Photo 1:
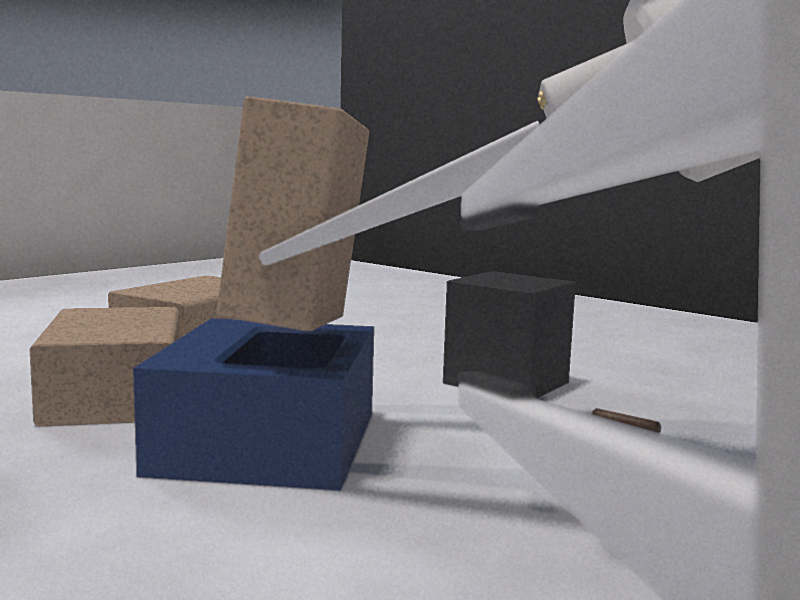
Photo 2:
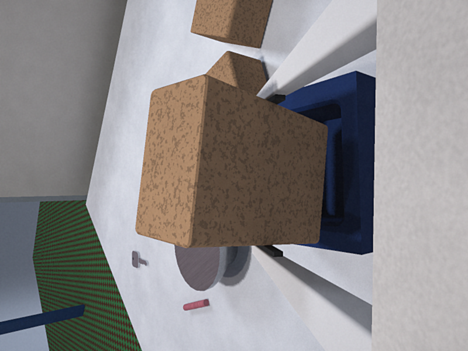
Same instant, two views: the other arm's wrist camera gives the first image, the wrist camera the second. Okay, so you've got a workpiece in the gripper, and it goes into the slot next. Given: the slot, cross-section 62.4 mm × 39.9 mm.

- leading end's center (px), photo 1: (284, 316)
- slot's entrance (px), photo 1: (287, 345)
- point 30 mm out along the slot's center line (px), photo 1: (288, 272)
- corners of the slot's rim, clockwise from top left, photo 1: (216, 361), (259, 326), (347, 331), (321, 367)
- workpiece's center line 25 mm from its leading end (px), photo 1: (292, 253)
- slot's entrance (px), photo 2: (309, 164)
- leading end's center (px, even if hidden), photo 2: (293, 182)
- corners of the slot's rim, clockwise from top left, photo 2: (281, 115), (338, 101), (341, 223), (283, 218)
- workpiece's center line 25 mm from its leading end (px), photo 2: (262, 176)
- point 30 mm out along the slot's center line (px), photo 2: (270, 162)
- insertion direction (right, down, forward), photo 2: [0.79, 0.01, 0.61]
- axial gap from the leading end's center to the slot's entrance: 14.1 mm
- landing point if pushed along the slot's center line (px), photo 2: (310, 182)
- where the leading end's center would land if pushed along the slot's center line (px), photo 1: (284, 351)

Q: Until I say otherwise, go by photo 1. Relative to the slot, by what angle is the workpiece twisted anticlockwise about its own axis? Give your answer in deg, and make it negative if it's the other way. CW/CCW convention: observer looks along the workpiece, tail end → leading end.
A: -3

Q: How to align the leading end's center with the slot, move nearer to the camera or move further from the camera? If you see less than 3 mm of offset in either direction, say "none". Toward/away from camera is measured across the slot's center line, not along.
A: further

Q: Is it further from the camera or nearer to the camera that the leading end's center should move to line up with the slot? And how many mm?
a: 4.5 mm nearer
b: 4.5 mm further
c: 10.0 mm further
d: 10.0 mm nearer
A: c

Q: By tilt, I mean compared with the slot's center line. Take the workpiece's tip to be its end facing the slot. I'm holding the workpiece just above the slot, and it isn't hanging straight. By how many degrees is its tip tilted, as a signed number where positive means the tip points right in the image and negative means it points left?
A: -7°

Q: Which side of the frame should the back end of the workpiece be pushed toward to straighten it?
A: Left

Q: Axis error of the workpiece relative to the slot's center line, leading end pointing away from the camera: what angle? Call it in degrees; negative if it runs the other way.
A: -4

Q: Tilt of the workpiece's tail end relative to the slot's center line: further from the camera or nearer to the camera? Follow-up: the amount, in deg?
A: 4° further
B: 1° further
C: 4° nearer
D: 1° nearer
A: A
